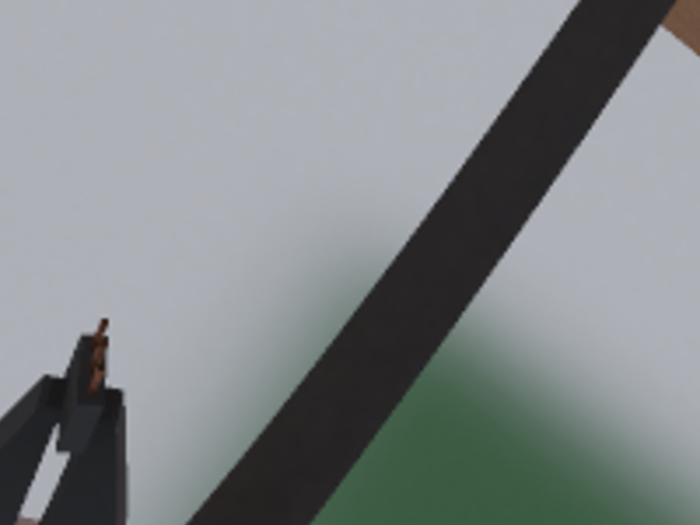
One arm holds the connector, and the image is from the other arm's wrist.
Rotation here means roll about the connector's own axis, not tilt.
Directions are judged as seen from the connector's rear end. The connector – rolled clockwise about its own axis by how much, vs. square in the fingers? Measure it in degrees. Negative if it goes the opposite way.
9.4
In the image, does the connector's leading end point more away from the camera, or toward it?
toward
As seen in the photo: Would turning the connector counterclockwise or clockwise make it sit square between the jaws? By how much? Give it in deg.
9.4° clockwise
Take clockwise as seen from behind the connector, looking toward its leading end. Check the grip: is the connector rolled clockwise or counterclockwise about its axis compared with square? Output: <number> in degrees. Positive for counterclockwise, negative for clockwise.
-9.4
